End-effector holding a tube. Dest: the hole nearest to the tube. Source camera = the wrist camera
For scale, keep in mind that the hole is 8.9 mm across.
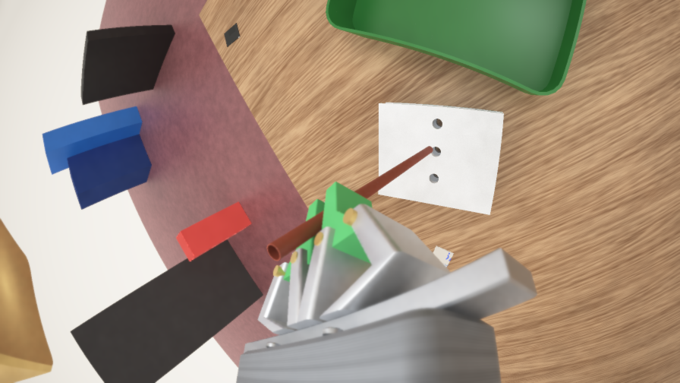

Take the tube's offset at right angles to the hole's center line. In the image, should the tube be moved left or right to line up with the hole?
Right
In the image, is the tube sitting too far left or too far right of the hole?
Left
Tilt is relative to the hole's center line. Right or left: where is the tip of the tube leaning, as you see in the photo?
right
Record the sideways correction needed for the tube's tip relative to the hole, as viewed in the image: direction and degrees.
Left, 3°
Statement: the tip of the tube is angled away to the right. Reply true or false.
true
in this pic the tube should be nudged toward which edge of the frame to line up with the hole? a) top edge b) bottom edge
b
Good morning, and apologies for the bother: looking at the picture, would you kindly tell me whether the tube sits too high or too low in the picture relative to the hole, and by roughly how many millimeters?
Too high, by 4 mm
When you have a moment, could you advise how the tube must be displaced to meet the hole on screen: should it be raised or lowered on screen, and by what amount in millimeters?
Lowered, 4 mm
